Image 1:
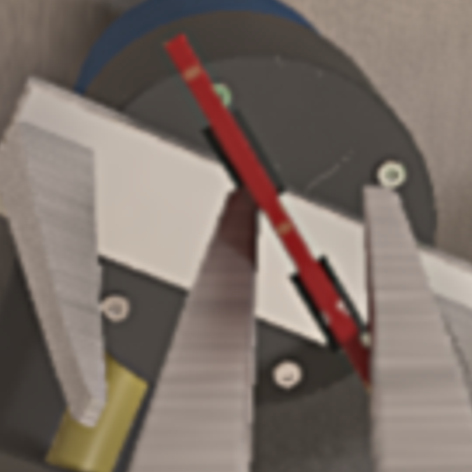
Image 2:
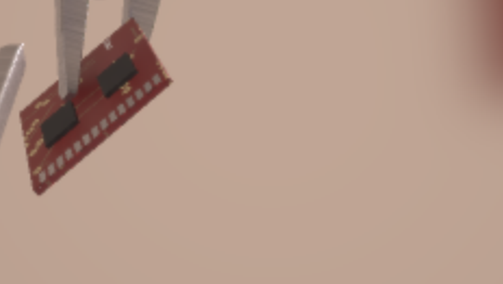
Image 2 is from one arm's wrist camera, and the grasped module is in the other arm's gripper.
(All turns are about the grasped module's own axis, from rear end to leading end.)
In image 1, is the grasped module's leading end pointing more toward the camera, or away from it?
Away

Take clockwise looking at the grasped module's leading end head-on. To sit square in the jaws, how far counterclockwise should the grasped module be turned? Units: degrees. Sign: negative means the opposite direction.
31

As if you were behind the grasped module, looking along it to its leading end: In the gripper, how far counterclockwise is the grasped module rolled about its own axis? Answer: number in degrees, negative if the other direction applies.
31

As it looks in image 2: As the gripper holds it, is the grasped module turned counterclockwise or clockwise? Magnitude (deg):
Clockwise, 31 degrees
